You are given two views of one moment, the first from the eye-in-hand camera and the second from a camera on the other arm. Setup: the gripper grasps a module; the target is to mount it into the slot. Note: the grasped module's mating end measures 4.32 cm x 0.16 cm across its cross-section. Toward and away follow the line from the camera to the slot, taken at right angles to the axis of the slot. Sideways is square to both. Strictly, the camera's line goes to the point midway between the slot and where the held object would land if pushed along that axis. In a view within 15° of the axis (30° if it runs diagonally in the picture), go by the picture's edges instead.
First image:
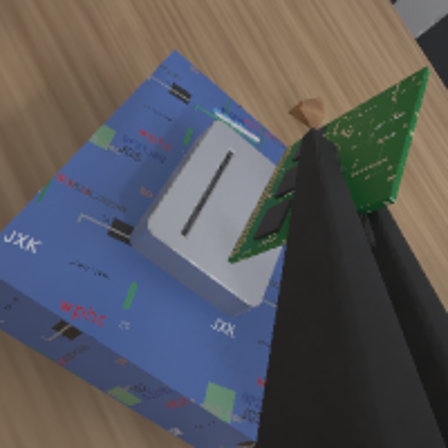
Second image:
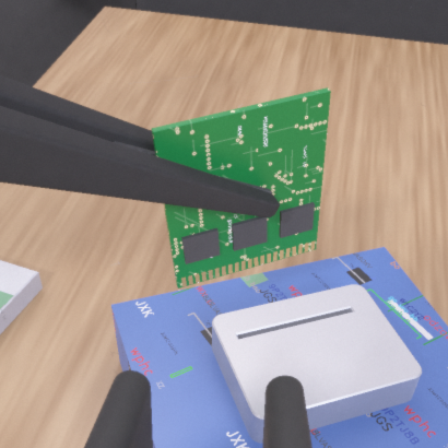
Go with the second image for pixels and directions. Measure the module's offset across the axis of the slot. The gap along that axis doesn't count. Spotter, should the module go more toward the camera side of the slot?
No
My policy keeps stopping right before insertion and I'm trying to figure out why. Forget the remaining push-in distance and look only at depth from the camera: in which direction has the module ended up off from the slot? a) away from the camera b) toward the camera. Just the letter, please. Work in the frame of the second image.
b
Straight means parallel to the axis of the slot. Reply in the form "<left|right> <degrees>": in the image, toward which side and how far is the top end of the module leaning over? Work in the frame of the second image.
left 3
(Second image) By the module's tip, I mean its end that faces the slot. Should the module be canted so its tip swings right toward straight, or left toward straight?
Left
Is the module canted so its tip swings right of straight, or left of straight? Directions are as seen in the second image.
Right
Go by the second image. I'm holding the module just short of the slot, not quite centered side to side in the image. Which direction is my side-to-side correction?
Rightward.
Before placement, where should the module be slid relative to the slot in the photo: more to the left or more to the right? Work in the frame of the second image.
It should be slid more to the right.
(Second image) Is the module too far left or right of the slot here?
left
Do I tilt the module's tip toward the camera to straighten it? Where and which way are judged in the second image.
Yes.
